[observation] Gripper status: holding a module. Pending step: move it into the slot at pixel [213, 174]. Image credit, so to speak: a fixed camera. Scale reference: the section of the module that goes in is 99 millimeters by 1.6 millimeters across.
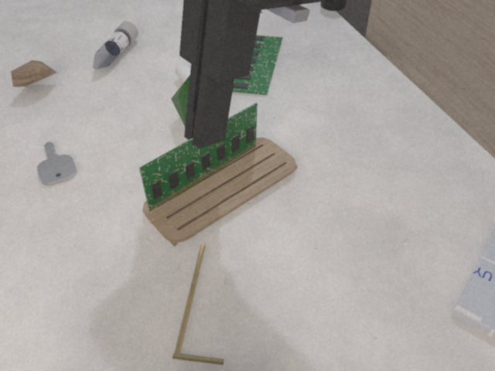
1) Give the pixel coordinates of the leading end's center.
[205, 176]

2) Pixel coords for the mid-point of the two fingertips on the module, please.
[204, 140]

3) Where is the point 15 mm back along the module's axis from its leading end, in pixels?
[204, 162]

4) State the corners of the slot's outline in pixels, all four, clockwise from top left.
[158, 204], [260, 145], [262, 146], [159, 206]

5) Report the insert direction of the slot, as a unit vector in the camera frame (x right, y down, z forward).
[0.02, 0.67, 0.74]

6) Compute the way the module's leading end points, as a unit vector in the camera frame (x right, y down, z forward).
[-0.01, 0.66, 0.75]

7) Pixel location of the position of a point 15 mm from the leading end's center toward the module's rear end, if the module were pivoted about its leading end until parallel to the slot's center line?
[203, 162]

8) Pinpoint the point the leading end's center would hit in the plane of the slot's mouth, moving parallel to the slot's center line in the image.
[205, 178]

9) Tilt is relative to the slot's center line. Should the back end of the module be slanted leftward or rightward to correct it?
It should be slanted leftward.

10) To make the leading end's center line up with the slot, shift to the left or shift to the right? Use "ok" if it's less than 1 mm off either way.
Right

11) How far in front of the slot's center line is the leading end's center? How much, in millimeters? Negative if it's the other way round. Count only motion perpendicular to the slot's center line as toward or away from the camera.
+3

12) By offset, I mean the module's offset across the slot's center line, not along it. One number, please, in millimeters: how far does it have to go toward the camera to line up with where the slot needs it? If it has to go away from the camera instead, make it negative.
-3 mm

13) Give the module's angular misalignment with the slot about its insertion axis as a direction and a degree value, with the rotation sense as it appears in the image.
anticlockwise 2.2 deg

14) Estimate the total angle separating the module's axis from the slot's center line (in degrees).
2.3
